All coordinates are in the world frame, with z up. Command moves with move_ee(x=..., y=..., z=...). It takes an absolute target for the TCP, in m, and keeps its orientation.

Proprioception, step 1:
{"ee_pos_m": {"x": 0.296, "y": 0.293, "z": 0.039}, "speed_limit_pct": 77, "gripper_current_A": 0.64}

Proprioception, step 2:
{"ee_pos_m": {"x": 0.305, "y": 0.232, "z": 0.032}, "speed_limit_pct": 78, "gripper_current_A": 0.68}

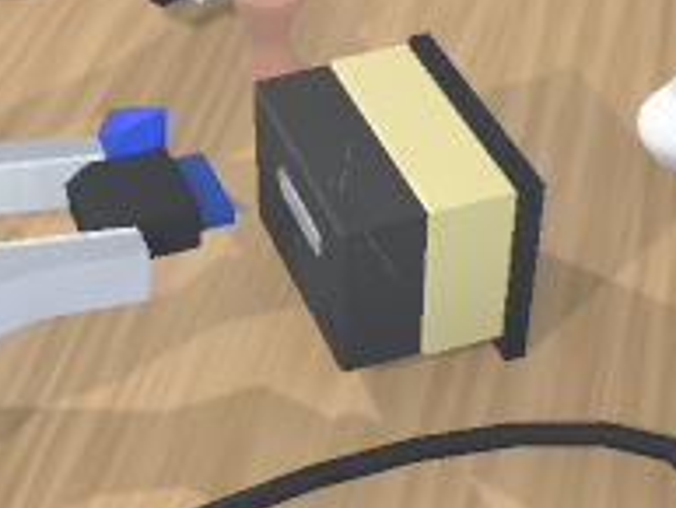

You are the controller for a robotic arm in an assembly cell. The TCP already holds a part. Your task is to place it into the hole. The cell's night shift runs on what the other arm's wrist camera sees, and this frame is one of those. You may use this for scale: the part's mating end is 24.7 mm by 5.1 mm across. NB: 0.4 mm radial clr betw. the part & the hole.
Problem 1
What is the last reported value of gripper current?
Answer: 0.68 A
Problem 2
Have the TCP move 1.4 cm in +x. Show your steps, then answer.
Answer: Now at {"x": 0.305, "y": 0.232, "z": 0.032}
Move by {"x": 0.014, "y": 0.000, "z": 0.000}
x: 0.305 + 0.014 = 0.319
y: 0.232 + 0.000 = 0.232
z: 0.032 + 0.000 = 0.032
Answer: move_ee(x=0.319, y=0.232, z=0.032)
